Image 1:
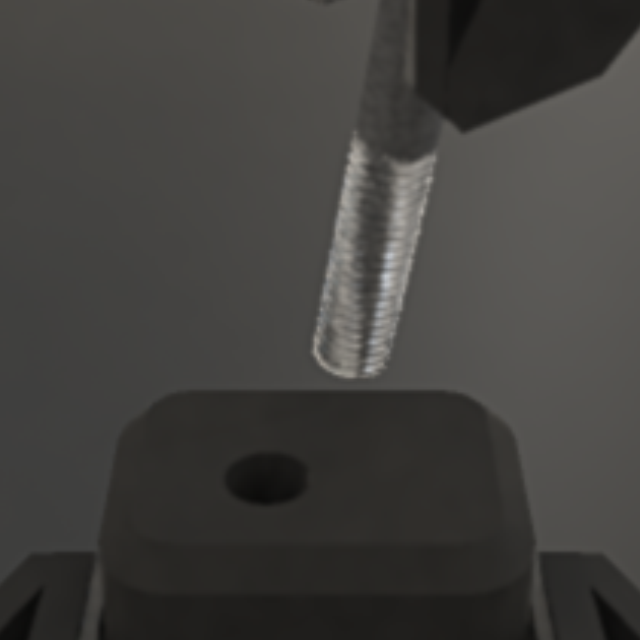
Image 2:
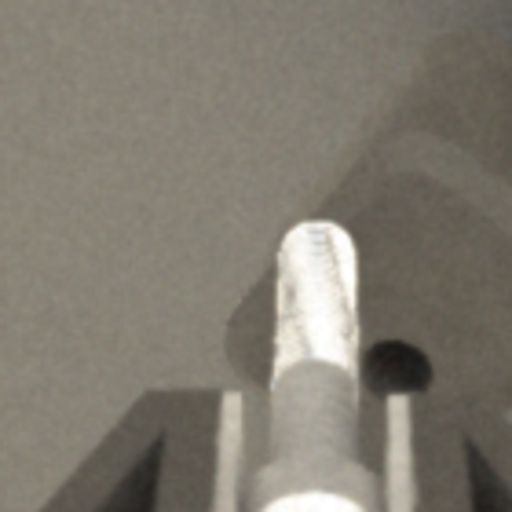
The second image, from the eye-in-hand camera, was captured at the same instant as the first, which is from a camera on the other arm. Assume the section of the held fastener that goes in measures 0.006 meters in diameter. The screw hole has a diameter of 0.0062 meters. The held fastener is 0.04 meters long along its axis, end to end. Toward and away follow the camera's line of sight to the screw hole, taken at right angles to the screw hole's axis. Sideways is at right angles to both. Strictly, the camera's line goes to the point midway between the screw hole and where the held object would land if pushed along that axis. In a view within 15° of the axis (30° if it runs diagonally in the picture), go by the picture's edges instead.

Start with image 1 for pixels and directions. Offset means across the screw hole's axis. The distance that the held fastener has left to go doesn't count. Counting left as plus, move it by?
6.2 mm
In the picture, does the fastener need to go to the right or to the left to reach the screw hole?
It needs to go to the left.
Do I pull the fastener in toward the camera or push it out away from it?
Pull it in toward the camera, 11.7 mm.
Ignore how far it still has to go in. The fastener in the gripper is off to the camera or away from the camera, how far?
Away from the camera, 11.7 mm.
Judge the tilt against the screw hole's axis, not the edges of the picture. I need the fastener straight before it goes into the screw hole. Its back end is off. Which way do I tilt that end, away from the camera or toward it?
Away from the camera.
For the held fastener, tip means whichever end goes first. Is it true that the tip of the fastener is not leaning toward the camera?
Yes
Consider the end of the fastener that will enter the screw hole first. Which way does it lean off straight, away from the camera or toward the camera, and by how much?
Away from the camera, 11°
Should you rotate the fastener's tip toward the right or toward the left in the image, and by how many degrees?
Toward the right, 8°
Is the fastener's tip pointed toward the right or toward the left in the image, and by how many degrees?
Toward the left, 8°
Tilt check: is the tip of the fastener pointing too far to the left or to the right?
left
